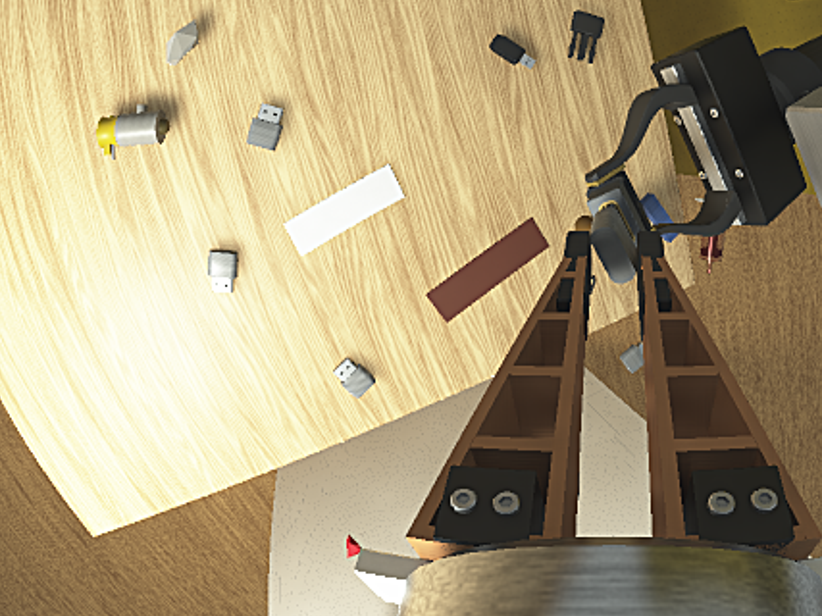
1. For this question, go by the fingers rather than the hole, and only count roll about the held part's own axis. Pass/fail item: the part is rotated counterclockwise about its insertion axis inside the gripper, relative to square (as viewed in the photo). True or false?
True

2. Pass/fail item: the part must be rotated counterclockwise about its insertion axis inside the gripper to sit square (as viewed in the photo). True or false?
False

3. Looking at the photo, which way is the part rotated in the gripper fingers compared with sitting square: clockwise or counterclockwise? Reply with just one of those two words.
counterclockwise
